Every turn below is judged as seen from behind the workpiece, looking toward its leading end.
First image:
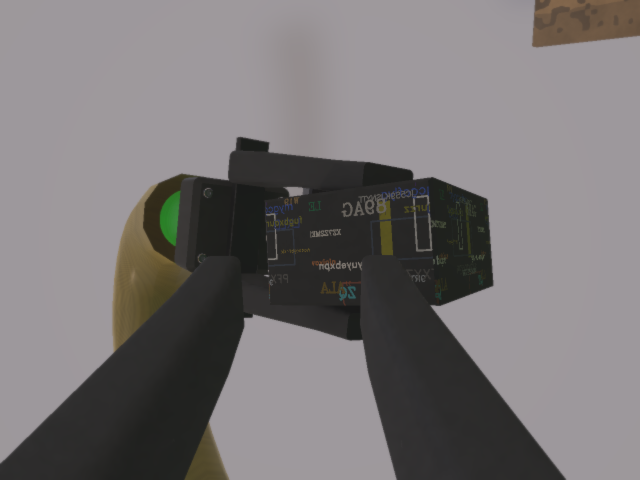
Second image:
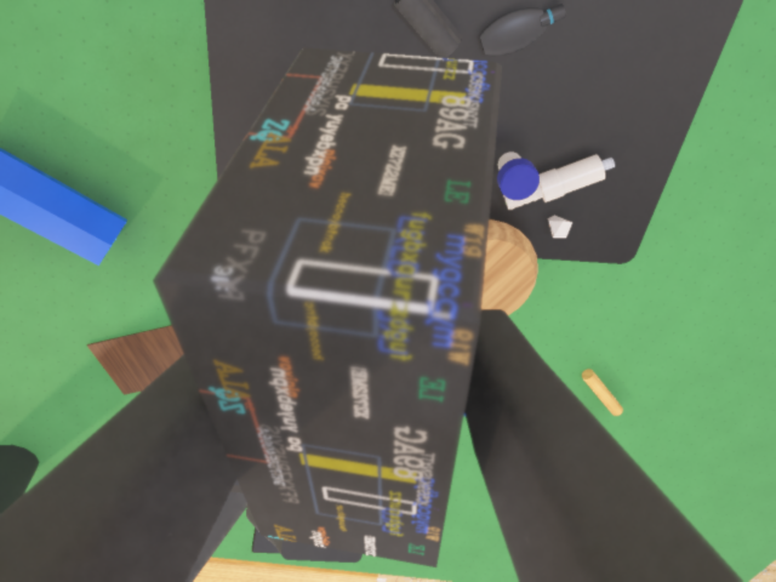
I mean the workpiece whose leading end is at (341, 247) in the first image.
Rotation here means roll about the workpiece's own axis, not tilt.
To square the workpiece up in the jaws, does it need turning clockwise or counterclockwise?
counterclockwise
